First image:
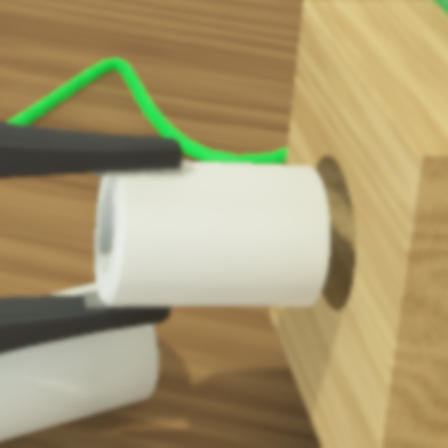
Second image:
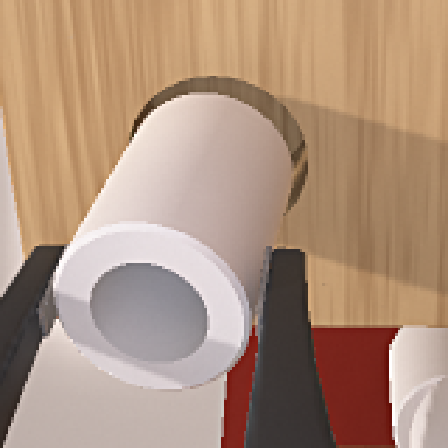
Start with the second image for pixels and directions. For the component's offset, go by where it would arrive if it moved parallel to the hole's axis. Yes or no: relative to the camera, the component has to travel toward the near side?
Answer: No
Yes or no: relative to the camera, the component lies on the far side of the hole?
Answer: No
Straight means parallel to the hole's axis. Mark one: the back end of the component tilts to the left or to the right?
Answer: left
